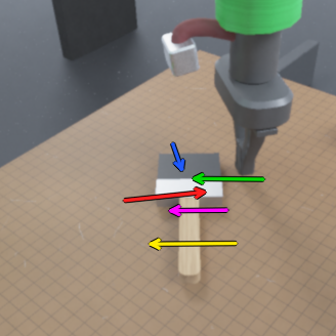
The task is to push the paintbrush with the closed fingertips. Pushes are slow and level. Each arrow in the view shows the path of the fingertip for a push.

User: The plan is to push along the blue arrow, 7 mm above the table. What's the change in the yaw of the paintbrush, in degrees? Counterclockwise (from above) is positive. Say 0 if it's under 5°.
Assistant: 0
